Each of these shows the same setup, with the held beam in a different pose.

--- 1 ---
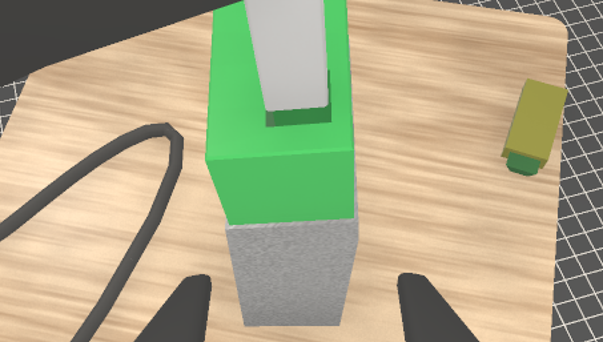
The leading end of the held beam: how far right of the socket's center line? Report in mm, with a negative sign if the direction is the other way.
0.0
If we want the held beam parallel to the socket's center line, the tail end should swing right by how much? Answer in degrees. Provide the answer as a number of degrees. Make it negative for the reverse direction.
0
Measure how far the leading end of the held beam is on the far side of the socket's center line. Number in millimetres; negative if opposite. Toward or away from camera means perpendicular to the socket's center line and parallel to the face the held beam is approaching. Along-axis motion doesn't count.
0.0
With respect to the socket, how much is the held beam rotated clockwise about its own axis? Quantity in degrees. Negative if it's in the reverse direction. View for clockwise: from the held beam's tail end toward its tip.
0
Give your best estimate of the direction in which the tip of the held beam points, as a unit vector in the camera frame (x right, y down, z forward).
[0.12, 0.36, 0.93]

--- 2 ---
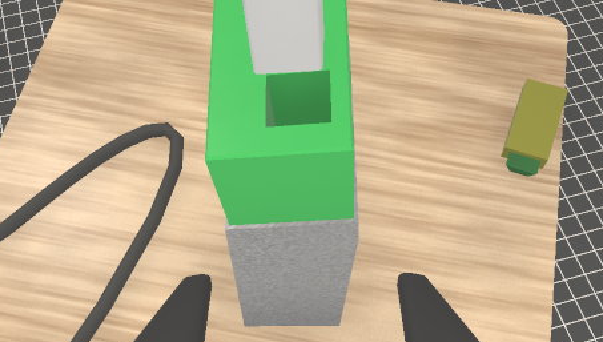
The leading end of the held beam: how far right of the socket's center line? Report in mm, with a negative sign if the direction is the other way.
-0.6
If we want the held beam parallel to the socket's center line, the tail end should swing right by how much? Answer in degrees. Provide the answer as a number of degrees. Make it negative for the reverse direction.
-1
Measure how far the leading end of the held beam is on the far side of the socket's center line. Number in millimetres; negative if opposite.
-1.9
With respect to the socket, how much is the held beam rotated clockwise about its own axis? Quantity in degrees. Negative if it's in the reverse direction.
2
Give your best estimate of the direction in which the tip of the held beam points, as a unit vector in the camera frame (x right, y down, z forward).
[0.11, 0.51, 0.85]

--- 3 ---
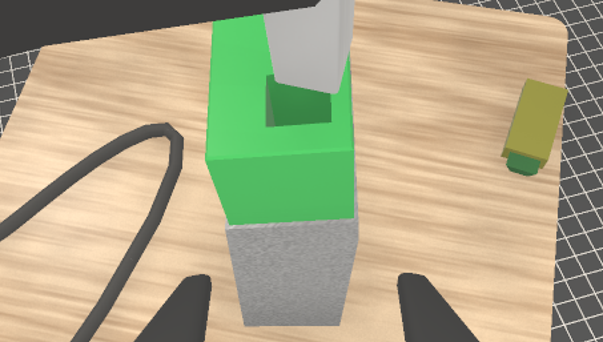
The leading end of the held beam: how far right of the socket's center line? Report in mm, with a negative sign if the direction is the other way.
4.6
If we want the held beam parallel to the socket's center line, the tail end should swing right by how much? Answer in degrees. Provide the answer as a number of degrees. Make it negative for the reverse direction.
0
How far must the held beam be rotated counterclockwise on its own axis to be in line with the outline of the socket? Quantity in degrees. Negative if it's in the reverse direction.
16
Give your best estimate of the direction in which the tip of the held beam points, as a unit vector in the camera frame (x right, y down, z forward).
[0.09, 0.11, 0.99]
